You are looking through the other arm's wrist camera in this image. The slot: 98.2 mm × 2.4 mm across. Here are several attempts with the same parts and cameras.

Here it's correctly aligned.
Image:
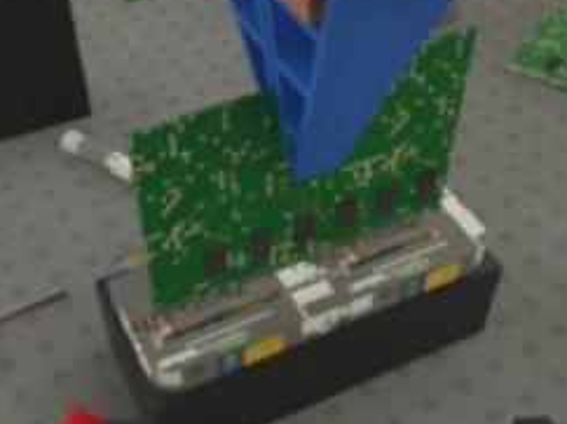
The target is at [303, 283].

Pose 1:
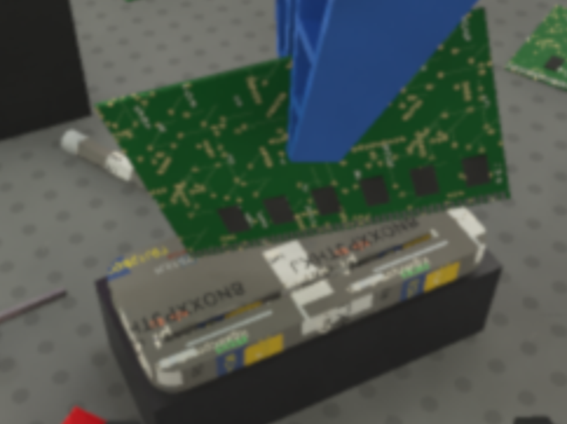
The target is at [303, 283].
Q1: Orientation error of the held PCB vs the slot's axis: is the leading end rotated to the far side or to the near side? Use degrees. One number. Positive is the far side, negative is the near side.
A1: 7

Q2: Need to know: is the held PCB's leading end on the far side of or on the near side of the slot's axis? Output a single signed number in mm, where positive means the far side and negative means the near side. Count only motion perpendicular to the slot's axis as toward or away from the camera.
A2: 5

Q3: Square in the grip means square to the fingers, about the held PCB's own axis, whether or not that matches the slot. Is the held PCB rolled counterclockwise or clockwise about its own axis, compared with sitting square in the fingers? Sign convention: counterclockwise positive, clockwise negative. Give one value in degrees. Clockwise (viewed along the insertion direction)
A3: -12

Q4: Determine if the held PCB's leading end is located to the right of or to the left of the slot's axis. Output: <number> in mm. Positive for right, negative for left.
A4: 11

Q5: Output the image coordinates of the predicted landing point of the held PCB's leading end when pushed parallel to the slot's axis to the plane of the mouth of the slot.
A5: [339, 274]

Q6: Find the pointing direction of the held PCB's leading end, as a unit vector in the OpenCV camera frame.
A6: [0.32, 0.60, 0.73]

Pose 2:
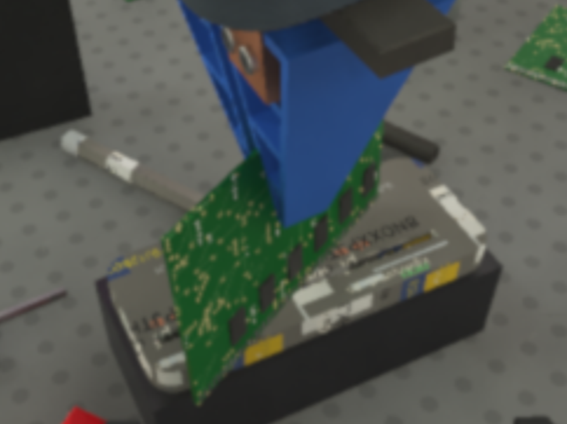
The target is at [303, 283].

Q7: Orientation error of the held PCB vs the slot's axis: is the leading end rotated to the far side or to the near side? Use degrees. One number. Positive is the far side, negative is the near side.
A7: 1

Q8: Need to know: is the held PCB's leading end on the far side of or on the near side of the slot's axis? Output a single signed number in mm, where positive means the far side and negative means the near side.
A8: -5

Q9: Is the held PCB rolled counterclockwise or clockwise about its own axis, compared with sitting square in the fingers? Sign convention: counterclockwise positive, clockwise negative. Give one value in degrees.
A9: 28

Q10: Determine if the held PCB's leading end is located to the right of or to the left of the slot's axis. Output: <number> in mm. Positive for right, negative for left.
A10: -3

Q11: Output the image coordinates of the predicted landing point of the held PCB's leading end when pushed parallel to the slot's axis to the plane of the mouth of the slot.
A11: [294, 295]

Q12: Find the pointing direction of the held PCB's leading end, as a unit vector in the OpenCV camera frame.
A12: [0.07, 0.69, 0.72]

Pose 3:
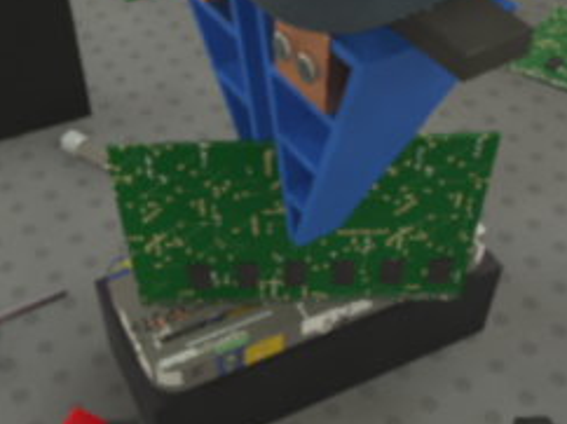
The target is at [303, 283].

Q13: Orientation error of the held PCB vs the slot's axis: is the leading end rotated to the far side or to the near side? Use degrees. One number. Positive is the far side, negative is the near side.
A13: 3

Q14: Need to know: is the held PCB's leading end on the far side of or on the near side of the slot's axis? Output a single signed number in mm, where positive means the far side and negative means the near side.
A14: -8

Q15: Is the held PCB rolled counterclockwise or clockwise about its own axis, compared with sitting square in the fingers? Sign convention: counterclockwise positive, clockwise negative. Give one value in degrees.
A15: -31

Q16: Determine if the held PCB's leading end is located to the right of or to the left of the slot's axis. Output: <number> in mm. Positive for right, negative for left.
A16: -1

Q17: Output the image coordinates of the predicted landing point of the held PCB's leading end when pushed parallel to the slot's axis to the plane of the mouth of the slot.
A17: [298, 303]

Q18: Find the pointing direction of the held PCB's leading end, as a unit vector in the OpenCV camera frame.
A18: [0.05, 0.65, 0.75]

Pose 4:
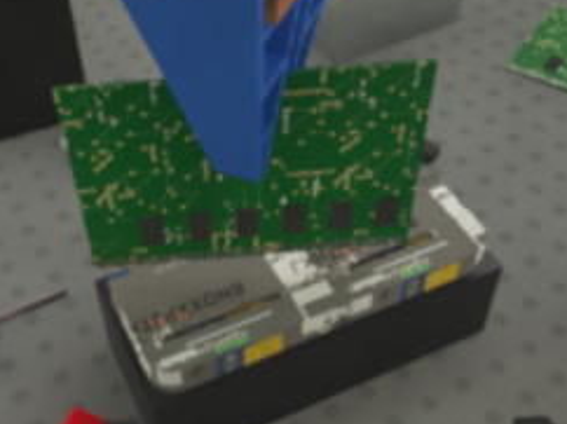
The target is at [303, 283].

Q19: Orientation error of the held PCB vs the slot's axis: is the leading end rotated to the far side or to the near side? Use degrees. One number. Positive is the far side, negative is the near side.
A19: 0

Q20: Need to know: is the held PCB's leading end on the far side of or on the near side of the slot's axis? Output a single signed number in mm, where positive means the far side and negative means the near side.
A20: 4

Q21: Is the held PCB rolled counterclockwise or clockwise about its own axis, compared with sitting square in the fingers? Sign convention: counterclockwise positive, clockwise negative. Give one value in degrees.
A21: 27

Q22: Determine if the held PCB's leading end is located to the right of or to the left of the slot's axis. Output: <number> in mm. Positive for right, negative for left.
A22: -16

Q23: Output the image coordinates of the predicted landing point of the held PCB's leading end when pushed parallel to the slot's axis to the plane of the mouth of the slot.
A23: [252, 273]

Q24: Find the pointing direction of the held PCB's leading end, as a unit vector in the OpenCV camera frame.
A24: [0.03, 0.70, 0.72]

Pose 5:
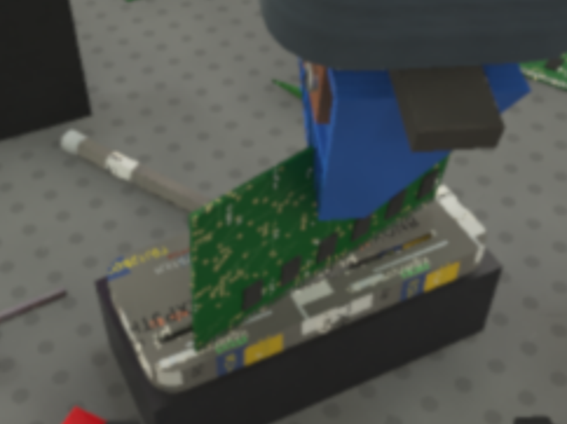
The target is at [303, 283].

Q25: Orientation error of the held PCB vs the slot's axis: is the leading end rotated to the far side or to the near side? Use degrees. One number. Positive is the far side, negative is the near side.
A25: 8

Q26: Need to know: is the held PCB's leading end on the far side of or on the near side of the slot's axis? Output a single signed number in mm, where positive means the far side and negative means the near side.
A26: 4

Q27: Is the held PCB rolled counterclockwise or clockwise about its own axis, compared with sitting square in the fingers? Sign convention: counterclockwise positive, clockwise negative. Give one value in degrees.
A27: 31

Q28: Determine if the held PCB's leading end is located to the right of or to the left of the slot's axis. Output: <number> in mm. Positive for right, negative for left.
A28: 6

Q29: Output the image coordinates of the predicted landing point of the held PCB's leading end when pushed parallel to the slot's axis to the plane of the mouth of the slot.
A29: [321, 275]

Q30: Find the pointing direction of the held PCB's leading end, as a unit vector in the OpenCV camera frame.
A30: [-0.03, 0.58, 0.81]

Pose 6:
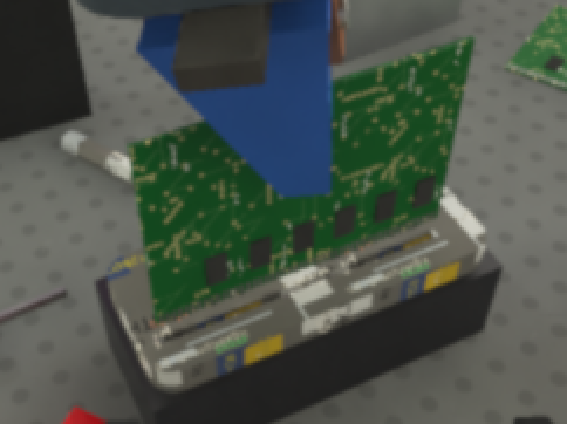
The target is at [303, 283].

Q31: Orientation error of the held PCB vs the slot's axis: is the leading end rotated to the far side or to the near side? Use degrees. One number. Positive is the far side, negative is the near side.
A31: 0

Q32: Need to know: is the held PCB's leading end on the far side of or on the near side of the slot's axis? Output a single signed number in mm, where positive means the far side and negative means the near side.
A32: 0

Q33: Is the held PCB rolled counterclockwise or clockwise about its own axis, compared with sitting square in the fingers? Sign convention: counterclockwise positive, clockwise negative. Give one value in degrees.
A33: 30

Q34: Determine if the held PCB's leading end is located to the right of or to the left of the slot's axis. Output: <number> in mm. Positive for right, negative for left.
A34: 0

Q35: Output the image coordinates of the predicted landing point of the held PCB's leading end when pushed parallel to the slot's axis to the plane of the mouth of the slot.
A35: [302, 284]

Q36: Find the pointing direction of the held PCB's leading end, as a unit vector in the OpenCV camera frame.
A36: [0.02, 0.69, 0.72]
